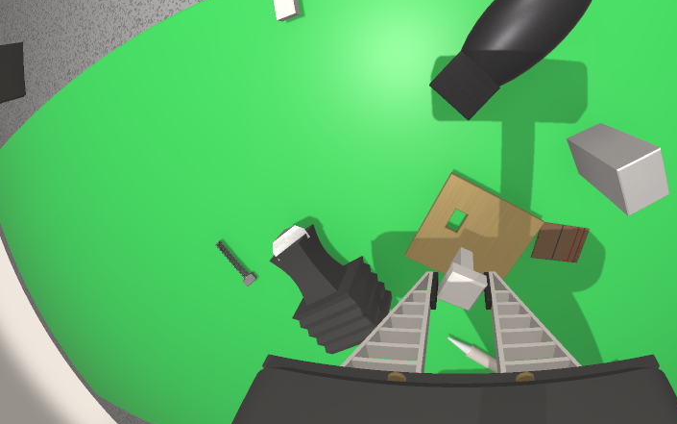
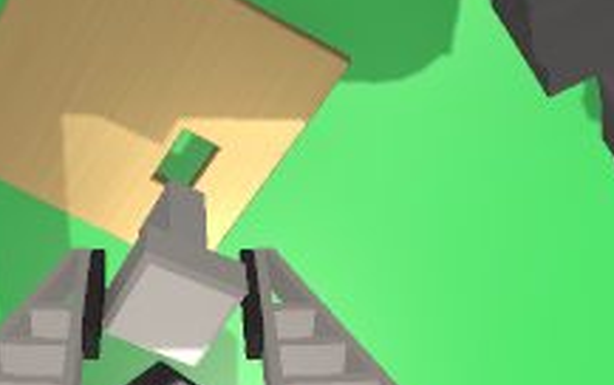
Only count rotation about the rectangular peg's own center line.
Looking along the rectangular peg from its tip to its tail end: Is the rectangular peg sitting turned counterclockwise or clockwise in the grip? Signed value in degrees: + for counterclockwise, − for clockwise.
27.2

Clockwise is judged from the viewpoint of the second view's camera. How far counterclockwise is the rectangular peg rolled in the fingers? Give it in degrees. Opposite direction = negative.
-27.2

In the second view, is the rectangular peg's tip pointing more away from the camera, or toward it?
away

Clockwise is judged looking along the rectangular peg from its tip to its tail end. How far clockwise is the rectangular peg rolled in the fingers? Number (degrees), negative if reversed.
-27.2
